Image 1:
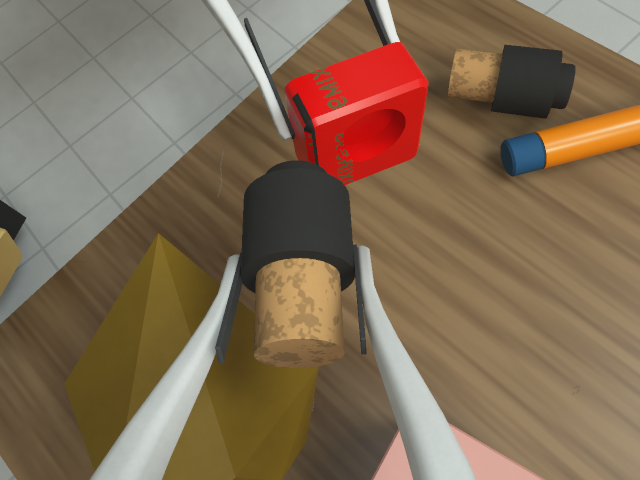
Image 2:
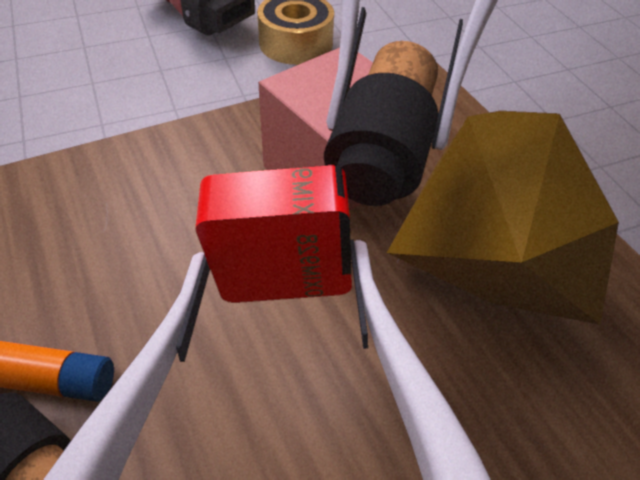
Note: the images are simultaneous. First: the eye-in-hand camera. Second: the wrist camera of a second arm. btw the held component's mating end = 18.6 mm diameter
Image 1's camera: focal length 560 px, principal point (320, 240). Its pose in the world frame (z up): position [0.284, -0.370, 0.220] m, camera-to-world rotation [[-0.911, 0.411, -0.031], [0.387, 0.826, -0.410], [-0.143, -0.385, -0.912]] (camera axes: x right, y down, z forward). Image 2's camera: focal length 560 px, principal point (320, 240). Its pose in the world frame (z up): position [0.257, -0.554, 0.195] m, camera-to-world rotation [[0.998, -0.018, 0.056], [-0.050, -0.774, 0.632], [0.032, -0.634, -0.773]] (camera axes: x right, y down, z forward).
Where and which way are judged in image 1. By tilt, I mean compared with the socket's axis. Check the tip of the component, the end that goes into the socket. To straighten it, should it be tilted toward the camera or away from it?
Toward the camera

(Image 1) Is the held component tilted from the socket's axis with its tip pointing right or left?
right
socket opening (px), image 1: (371, 136)
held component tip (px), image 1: (296, 180)
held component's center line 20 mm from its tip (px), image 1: (297, 244)
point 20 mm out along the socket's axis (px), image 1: (403, 191)
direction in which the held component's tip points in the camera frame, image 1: [-0.03, -0.87, 0.50]
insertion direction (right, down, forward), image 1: [-0.38, -0.82, 0.43]
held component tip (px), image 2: (365, 185)
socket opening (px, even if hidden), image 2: (275, 206)
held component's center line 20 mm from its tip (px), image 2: (383, 133)
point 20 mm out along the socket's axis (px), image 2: (275, 153)
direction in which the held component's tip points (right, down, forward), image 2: [-0.30, 0.80, -0.52]
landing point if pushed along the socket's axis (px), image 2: (367, 198)
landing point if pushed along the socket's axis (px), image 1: (290, 167)

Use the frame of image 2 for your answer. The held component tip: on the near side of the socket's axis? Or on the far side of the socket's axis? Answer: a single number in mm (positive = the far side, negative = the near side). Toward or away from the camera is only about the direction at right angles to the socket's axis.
-1

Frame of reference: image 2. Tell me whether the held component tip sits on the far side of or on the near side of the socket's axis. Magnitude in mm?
1 mm to the near side
